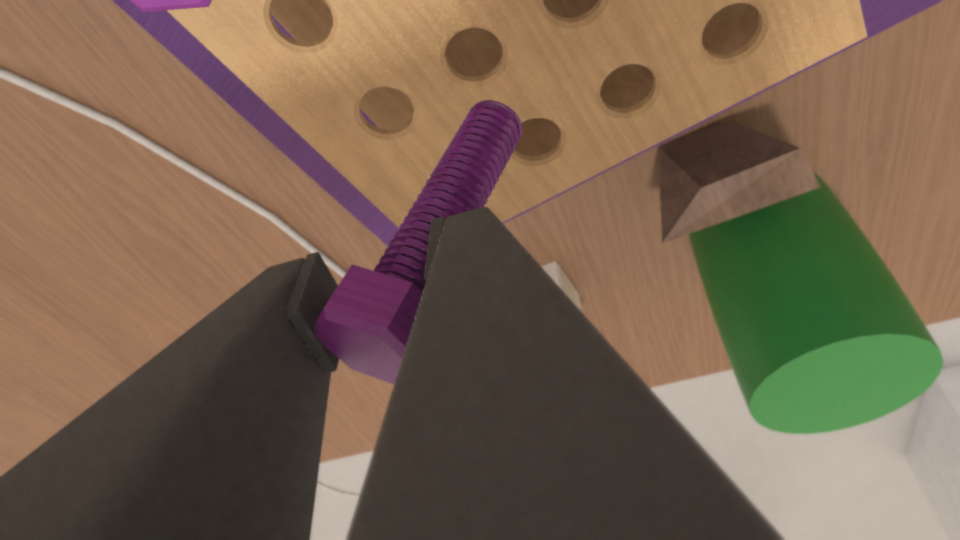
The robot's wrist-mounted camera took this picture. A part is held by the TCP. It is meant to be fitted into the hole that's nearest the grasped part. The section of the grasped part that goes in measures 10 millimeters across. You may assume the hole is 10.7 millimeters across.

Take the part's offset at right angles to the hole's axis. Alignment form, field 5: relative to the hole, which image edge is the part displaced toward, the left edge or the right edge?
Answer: Right edge
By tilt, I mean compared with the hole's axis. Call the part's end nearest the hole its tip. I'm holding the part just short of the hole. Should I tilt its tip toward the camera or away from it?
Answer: Away from the camera.
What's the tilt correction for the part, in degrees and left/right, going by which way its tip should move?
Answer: 26° left
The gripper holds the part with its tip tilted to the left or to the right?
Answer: The tip is tilted to the right.
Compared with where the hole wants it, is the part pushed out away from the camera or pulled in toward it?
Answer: Pushed out
